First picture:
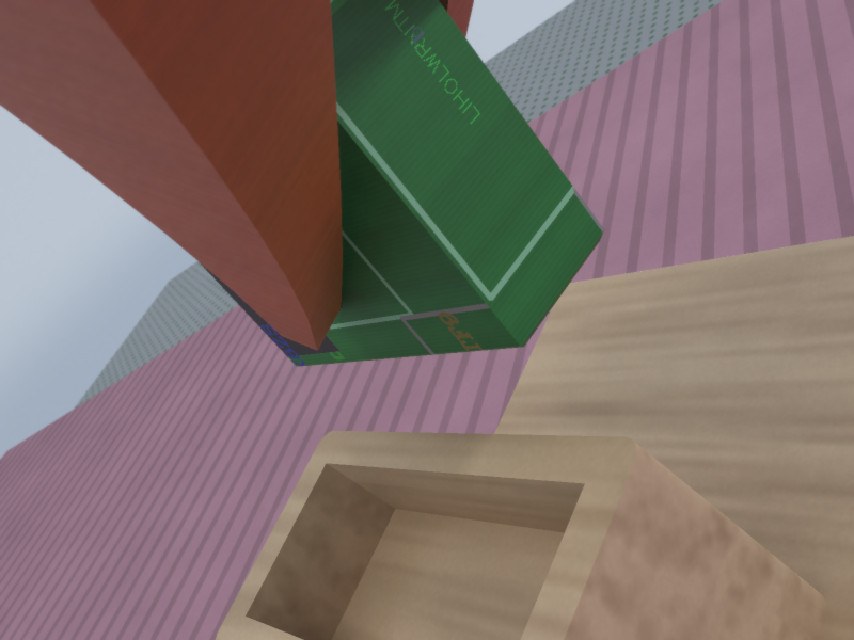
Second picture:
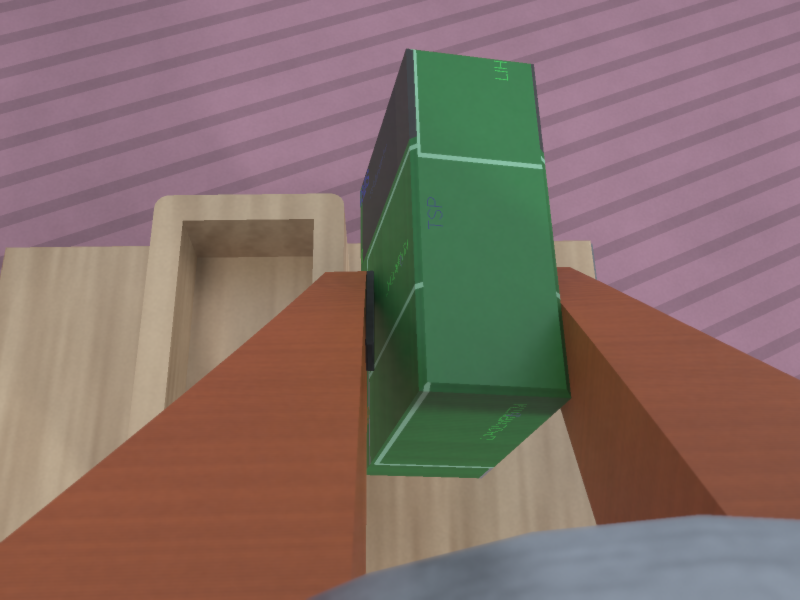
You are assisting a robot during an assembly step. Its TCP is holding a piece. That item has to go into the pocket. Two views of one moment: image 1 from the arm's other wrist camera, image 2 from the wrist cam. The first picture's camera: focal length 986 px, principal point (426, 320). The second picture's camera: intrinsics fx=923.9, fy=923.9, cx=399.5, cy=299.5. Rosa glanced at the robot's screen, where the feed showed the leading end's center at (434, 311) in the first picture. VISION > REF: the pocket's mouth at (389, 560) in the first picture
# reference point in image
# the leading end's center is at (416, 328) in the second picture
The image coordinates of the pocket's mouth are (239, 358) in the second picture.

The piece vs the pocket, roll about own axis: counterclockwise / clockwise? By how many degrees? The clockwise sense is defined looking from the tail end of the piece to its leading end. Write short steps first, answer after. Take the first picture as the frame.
Across its leading end, its midline runs from (397, 358) to (469, 267)
Matched to the pocket, that would run from (397, 358) to (470, 267)
So it's rolled about 1° counterclockwise
So: Counterclockwise, 1 degree
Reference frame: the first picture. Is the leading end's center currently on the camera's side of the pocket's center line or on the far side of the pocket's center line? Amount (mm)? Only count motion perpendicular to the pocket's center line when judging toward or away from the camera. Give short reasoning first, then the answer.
The first picture: leading end at (434, 311), pocket at (389, 560)
The second picture: leading end at (416, 328), pocket at (239, 358)
Let g be the gap along the axis, d the offset away from the first picture's camera, and s the offset downward in the first picture
s ≈ -30.8 mm
In the first picture it looks 12.3 mm out along the axis: 0.85 g + 0.52 d + 0.07 s = 12.3
In the second picture it looks 30.6 mm across the axis (right is positive): 0.64 d - 0.77 s = 30.6
Solving: g = 10.4 mm, d = 10.8 mm
So: Far side, 10.8 mm
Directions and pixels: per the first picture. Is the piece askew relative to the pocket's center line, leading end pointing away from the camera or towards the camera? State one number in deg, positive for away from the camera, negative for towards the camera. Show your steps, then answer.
Leading end at (434, 311)
10 mm back along its center line: (390, 258)
If it were straight, that would be at (382, 269)
The difference has a component of 1.4 px away from the camera
At about 2.86 px/mm, that's 1.4 / 2.86 = 0.5 mm
Its tail end leans asin(0.5 / 10) = 3° that way, so its leading end points towards the camera
So: -3
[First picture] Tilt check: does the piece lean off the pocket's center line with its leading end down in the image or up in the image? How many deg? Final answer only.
Down, 11 degrees
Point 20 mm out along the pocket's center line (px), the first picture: (270, 485)
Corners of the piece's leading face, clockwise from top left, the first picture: (373, 286), (599, 241), (524, 346), (306, 366)
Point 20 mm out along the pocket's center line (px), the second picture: (222, 311)
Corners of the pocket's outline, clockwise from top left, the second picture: (182, 220), (314, 218), (306, 518), (153, 520)
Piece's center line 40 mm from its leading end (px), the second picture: (480, 214)
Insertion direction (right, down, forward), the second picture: [-0.01, 0.44, 0.90]
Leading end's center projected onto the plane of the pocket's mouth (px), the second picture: (414, 351)
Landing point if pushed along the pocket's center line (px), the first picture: (485, 351)
